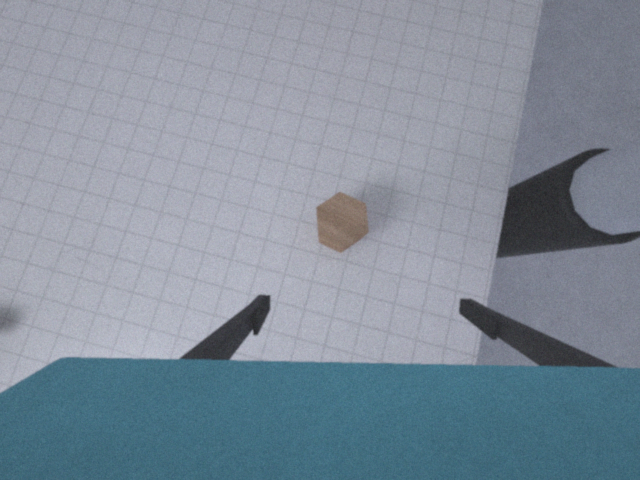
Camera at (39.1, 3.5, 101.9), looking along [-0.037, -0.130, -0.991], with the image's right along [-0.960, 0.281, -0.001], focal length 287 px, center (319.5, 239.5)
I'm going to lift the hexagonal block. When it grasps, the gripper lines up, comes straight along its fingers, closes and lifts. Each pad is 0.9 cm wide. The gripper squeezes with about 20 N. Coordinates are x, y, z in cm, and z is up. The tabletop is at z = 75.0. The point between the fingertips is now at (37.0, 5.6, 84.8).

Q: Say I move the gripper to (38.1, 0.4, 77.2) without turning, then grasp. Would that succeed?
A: No

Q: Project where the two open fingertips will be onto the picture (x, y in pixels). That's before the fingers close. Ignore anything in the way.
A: (258, 240) and (384, 243)

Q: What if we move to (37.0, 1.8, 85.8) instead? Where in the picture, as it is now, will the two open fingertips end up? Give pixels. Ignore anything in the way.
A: (251, 238) and (444, 241)

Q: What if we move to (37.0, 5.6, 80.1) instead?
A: (281, 297) and (428, 299)

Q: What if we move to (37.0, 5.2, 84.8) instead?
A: (269, 296) and (457, 300)

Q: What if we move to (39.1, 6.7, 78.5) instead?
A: (262, 317) and (400, 320)

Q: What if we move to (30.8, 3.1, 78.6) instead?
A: (349, 245) and (483, 247)

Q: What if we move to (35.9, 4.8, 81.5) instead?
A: (291, 282) and (447, 285)

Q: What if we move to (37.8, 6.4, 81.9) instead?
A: (270, 314) and (432, 317)
